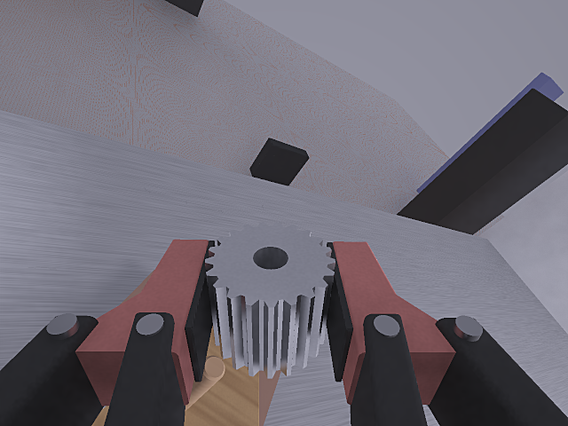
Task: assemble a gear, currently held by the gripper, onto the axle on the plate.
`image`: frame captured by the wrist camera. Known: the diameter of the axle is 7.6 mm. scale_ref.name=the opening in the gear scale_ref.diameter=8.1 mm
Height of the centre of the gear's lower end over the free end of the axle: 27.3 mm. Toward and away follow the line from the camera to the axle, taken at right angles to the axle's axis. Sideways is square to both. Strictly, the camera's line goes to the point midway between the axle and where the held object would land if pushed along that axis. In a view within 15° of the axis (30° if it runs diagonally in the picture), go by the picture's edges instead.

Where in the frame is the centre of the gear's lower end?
x=269, y=325
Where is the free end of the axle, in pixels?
x=214, y=366
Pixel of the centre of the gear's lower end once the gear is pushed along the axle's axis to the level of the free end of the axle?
x=226, y=366
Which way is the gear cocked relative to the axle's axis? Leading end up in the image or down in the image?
Down
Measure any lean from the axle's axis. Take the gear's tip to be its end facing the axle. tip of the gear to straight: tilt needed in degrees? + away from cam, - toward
-12°
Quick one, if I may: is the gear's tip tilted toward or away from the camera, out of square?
Away
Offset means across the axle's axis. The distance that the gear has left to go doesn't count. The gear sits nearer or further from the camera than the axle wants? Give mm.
Further, 3.3 mm.
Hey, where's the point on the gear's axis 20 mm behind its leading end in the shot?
x=270, y=269
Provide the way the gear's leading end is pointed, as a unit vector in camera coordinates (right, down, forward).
[-0.03, 0.84, 0.54]
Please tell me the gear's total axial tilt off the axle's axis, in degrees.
30°
